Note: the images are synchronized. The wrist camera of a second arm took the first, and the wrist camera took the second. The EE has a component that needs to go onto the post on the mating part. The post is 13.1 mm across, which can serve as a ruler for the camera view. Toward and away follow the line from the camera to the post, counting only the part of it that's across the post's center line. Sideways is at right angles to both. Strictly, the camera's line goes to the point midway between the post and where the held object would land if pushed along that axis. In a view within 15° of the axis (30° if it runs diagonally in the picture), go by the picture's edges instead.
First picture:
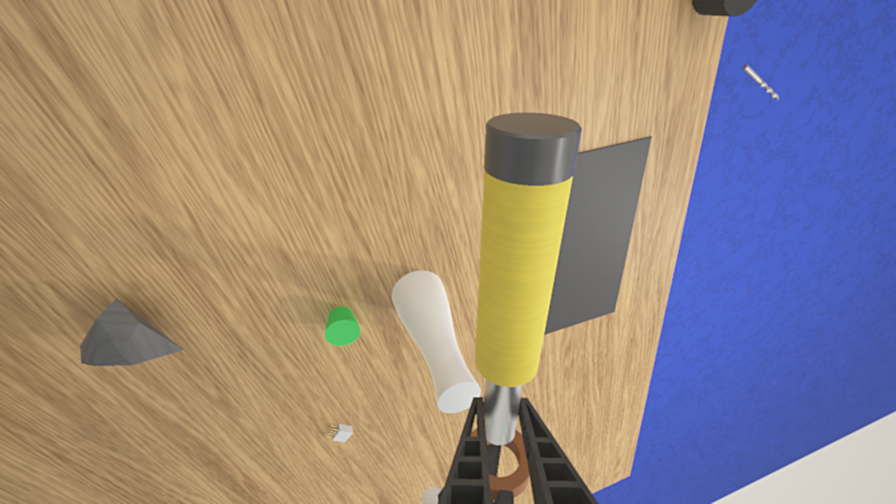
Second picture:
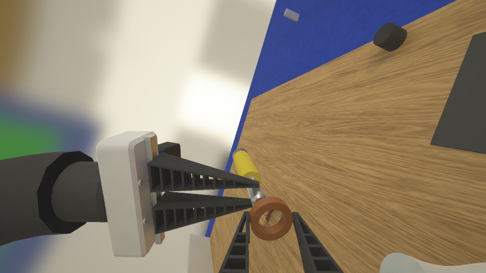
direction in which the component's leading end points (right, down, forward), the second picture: [-0.15, -0.23, 0.96]
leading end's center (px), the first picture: [497, 454]
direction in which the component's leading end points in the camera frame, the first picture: [0.00, -0.84, -0.54]
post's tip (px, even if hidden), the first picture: [497, 432]
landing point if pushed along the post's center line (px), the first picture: [501, 427]
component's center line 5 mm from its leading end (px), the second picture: [271, 219]
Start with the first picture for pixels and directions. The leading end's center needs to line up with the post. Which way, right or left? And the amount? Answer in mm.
left, 1 mm
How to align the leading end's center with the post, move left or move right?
left
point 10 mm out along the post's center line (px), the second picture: [263, 209]
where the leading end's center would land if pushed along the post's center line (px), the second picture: [262, 200]
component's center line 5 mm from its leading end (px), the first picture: [497, 460]
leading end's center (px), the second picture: [269, 215]
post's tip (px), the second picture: [260, 202]
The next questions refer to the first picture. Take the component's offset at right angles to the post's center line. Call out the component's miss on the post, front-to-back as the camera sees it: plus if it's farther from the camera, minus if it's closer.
+2 mm
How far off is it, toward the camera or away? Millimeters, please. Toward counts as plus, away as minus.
-2 mm
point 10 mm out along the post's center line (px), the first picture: [496, 446]
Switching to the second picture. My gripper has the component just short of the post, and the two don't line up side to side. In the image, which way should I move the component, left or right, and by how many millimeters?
Left, 3 mm
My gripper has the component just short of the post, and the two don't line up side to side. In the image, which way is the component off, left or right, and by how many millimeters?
Right, 3 mm
